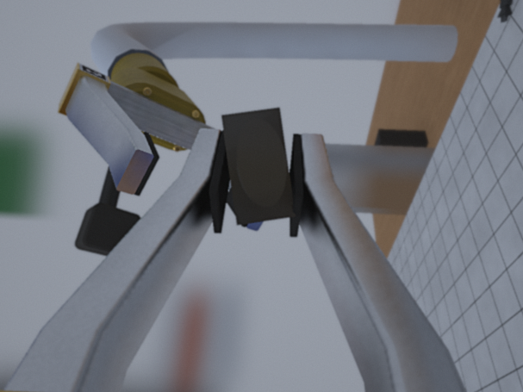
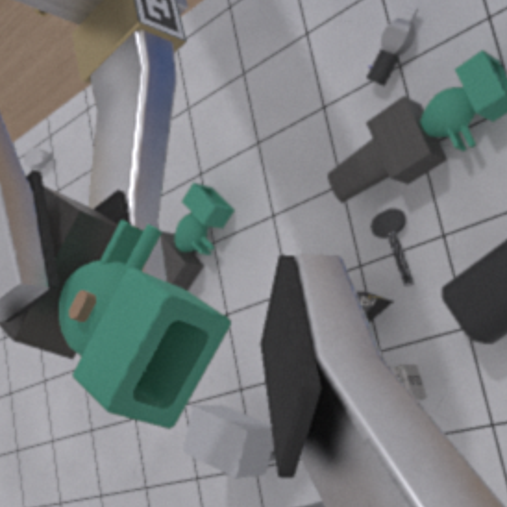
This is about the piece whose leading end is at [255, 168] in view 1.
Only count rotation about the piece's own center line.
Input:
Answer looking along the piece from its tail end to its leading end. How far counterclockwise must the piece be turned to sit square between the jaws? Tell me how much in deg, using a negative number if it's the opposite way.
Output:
-11
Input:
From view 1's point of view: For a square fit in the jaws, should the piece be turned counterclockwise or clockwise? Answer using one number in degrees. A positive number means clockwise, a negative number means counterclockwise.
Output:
11
